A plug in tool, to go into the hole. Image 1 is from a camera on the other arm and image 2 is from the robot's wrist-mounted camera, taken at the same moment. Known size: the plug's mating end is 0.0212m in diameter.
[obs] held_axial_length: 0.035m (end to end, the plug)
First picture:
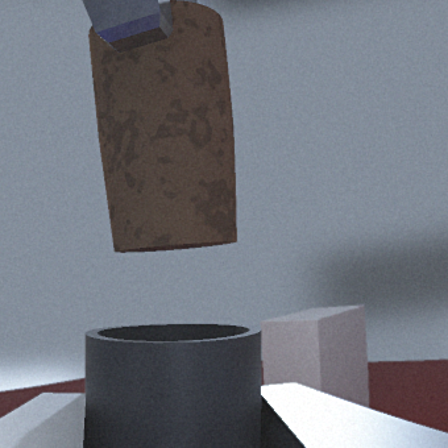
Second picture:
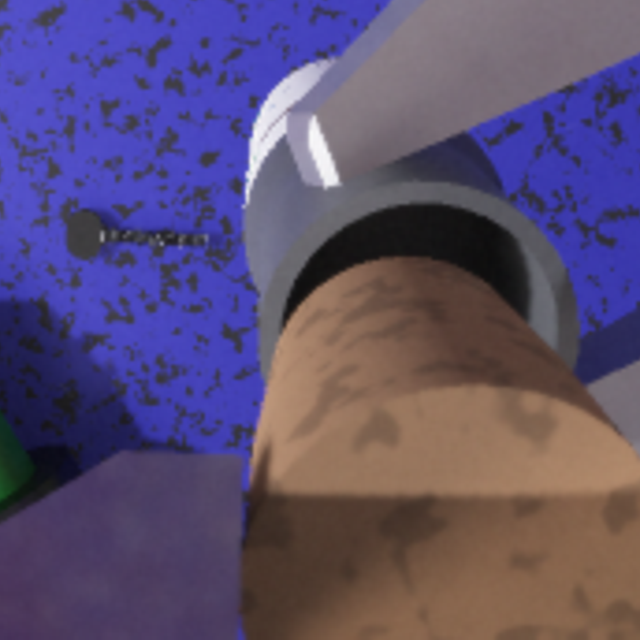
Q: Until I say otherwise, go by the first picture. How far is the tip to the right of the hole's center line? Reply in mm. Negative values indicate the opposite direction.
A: 1

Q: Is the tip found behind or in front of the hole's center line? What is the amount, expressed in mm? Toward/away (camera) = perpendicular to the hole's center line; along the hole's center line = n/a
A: 2 mm behind

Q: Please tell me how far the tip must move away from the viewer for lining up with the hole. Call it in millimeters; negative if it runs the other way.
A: -2

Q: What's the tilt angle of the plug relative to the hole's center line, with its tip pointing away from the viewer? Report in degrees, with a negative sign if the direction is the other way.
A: -0.3

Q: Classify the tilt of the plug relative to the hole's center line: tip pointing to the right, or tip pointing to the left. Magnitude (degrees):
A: 3.1° right
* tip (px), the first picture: [175, 247]
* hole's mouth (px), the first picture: [173, 331]
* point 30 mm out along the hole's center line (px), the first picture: [168, 130]
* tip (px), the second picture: [401, 380]
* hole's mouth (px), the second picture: [420, 338]
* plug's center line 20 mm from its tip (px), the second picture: [430, 482]
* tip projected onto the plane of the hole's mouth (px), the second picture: [388, 340]
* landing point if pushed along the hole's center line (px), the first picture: [176, 329]

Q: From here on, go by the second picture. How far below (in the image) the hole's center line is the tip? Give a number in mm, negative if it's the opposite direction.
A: 0
